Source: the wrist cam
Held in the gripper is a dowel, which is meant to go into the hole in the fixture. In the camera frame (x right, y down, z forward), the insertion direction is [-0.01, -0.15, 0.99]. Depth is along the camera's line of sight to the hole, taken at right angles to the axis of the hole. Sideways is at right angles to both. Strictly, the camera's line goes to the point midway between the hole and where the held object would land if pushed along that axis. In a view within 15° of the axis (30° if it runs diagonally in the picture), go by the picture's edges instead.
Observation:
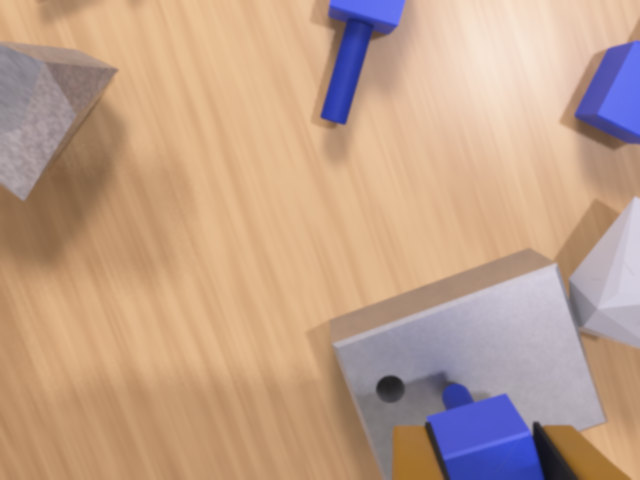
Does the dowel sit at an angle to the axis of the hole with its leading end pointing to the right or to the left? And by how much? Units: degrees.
Right, 1.2°

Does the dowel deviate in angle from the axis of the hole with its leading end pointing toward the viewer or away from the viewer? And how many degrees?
Toward, 0.8°

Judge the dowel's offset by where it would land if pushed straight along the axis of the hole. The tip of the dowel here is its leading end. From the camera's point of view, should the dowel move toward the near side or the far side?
Toward the near side.

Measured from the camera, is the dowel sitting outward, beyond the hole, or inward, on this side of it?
Outward

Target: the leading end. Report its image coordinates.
(455, 396)

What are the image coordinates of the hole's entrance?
(390, 389)

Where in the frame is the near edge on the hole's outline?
(384, 376)

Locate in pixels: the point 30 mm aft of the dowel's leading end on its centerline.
(485, 459)

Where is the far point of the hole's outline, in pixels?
(395, 402)

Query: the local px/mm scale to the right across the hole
4.7

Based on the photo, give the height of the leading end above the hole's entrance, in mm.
2 mm

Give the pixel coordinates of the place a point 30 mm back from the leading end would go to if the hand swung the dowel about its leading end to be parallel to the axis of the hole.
(487, 456)

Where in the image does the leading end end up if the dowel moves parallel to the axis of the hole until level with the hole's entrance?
(453, 393)
